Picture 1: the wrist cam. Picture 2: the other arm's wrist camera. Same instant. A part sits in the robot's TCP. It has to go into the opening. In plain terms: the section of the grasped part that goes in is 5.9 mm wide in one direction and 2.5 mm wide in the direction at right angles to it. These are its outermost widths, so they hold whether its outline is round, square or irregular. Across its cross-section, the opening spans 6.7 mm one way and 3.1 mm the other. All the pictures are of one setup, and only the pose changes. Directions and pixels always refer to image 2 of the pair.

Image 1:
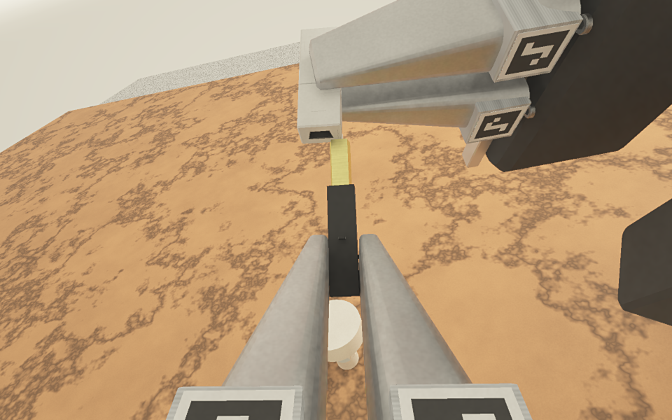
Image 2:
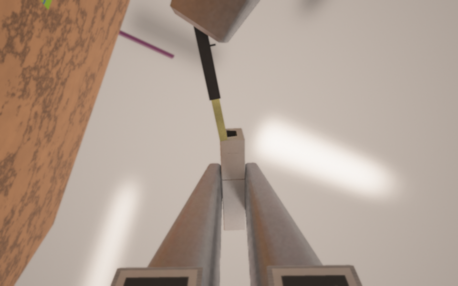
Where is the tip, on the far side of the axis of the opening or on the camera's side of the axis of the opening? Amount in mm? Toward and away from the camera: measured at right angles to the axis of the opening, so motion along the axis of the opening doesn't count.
Camera's side, 5 mm
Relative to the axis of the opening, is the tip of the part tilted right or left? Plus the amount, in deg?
Right, 9°
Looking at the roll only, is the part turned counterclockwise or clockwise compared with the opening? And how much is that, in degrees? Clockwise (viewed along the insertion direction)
Counterclockwise, 2°
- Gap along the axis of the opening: 0 mm

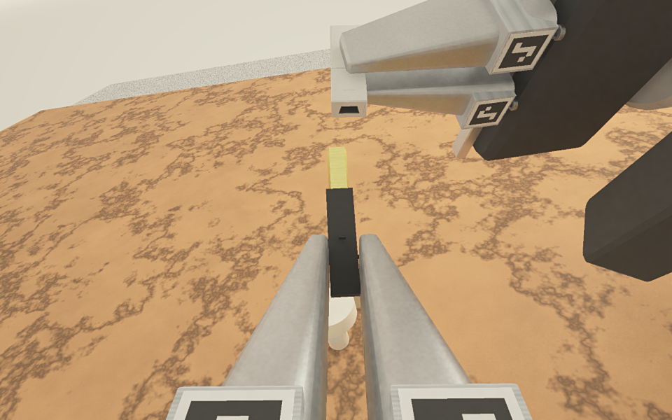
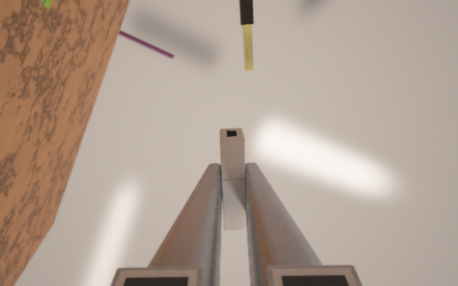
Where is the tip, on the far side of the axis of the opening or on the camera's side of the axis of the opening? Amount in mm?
Far side, 5 mm
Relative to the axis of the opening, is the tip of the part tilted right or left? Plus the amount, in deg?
Right, 3°
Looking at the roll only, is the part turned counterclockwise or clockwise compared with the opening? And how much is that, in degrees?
0°
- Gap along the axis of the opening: 21 mm

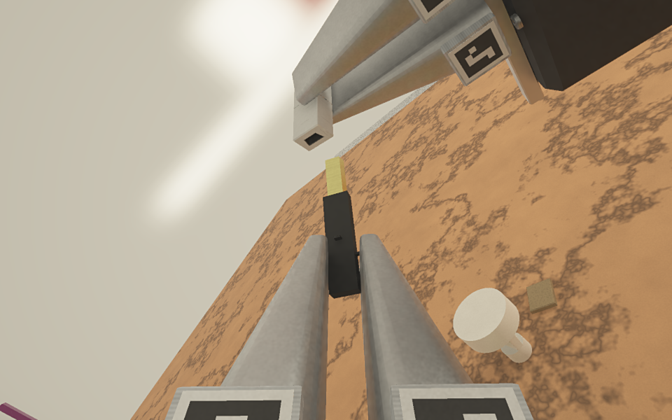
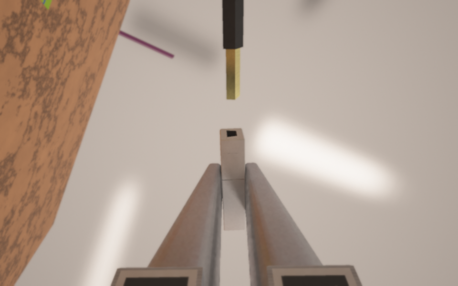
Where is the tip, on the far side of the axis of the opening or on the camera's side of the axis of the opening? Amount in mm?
Camera's side, 9 mm
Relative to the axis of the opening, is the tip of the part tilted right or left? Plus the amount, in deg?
Left, 1°
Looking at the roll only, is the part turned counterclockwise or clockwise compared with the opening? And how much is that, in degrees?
Clockwise, 21°
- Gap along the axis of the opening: 15 mm
